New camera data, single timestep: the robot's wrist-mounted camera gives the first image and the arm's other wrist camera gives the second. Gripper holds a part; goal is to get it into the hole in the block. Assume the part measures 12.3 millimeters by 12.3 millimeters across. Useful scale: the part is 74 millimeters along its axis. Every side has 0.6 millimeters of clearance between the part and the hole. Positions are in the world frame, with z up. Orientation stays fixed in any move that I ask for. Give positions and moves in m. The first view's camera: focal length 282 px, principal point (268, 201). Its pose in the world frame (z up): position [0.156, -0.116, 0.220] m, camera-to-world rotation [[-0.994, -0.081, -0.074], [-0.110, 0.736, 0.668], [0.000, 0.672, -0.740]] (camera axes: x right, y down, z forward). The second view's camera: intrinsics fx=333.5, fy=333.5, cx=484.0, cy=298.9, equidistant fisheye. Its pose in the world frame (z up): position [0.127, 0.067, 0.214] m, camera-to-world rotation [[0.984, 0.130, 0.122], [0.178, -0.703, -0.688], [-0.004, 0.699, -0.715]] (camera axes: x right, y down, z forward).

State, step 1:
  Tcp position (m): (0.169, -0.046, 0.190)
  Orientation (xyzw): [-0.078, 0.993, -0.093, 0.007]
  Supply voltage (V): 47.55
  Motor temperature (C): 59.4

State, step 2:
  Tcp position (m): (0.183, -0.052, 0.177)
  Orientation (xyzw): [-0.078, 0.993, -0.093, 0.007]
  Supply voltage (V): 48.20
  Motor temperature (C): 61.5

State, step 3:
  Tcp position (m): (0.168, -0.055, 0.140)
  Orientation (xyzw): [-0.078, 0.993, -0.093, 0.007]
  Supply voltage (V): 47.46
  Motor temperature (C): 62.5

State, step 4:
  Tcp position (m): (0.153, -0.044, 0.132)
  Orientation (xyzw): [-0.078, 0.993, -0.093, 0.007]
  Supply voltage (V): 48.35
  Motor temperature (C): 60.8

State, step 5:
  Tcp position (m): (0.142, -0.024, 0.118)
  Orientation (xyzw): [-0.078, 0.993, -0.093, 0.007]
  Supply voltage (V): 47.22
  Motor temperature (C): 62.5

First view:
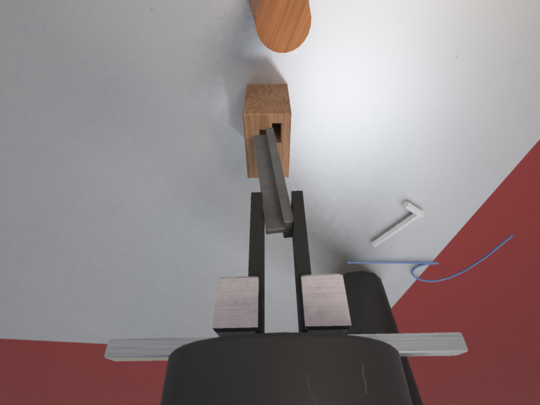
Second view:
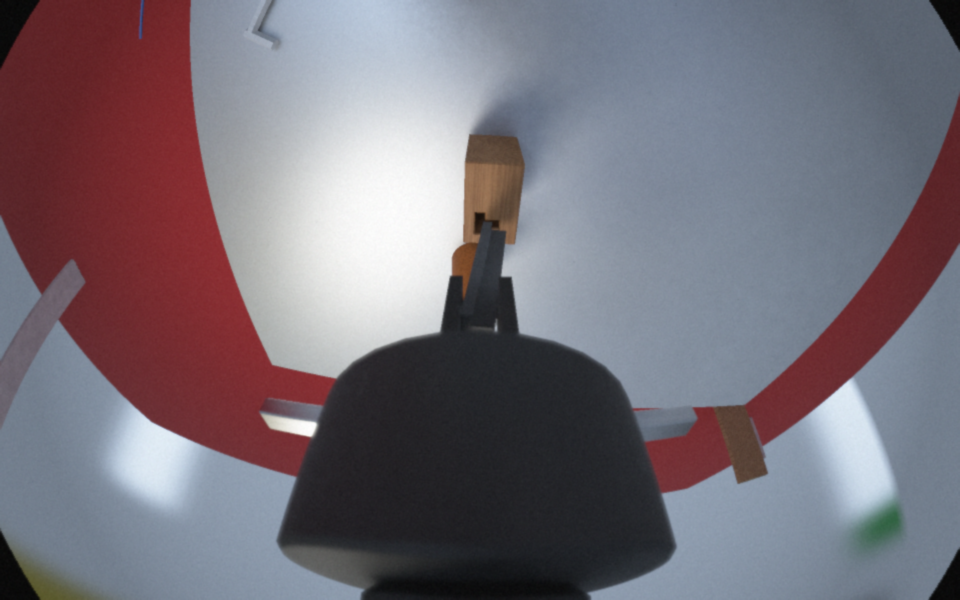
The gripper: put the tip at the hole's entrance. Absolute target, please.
(0.138, -0.023, 0.112)
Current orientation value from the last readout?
[-0.078, 0.993, -0.093, 0.007]
